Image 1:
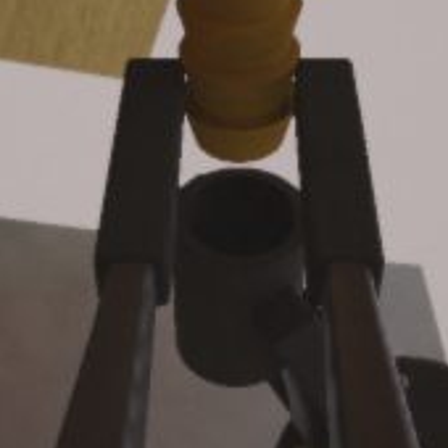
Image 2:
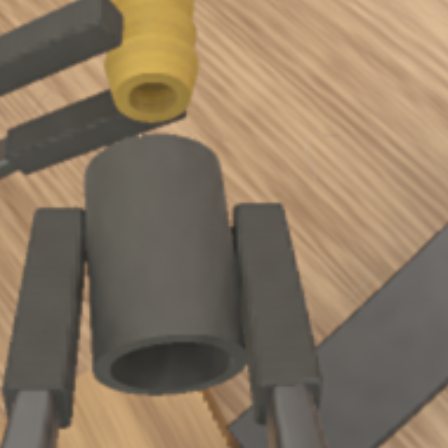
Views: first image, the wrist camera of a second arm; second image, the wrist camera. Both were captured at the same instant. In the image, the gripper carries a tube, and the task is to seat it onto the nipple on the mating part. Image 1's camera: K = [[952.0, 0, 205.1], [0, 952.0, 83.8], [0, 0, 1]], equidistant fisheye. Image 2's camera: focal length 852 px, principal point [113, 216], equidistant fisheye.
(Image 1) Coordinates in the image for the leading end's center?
[241, 214]

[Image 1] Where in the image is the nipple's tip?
[239, 133]

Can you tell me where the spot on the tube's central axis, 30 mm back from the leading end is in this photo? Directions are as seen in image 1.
[236, 330]

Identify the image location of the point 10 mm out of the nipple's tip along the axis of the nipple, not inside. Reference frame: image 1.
[239, 186]

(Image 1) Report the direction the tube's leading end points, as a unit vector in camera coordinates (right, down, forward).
[0.00, -0.77, -0.64]

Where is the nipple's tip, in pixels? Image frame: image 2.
[152, 98]

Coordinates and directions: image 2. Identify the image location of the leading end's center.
[152, 175]

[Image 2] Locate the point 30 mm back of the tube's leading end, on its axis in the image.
[169, 353]

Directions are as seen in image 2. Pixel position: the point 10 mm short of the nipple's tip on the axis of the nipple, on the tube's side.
[153, 146]

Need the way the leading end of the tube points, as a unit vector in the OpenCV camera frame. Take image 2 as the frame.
[-0.05, -0.84, 0.54]

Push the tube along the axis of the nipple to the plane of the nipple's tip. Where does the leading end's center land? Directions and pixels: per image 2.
[151, 97]

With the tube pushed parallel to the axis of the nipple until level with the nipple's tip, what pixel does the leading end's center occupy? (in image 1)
[241, 134]

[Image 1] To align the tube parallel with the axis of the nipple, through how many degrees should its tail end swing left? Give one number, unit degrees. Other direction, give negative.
-1

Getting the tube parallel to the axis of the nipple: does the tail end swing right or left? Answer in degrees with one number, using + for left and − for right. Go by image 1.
-1

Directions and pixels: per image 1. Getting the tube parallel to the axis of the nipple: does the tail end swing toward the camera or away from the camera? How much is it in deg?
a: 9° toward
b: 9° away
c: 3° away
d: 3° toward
d

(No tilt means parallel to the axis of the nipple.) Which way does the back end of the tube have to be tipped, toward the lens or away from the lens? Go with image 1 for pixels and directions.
Toward the lens

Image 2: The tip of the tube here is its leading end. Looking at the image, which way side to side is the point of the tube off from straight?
Left

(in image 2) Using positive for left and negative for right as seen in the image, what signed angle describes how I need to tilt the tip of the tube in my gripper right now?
-4°
